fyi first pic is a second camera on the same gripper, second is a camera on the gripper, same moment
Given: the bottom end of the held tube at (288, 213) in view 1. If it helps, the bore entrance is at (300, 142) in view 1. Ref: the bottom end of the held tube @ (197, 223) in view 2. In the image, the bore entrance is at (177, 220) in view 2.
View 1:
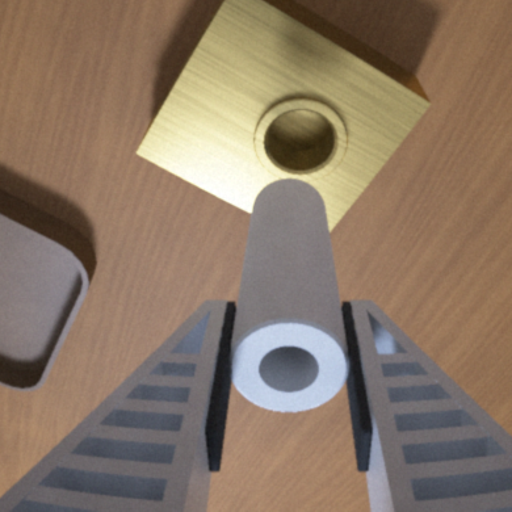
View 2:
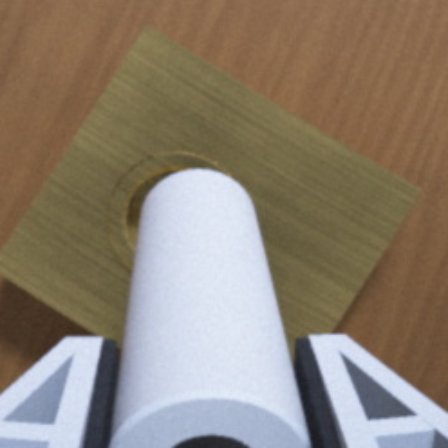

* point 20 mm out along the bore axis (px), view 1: (302, 176)
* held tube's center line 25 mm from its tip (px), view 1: (288, 254)
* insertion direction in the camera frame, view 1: [-0.01, -0.43, 0.90]
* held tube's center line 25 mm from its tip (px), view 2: (200, 286)
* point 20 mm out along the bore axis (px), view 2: (175, 237)
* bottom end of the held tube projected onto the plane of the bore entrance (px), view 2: (196, 198)
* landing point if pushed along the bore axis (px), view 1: (287, 156)

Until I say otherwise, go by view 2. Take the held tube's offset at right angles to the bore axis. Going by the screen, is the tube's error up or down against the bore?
The error is up on the screen.

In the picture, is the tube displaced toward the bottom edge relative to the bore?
No

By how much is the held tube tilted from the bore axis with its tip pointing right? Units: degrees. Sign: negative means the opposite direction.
-0.5

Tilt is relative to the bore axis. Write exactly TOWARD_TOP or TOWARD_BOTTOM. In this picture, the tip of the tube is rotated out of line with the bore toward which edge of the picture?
TOWARD_TOP

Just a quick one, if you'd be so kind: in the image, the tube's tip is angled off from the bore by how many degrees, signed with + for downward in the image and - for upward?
-12.1°
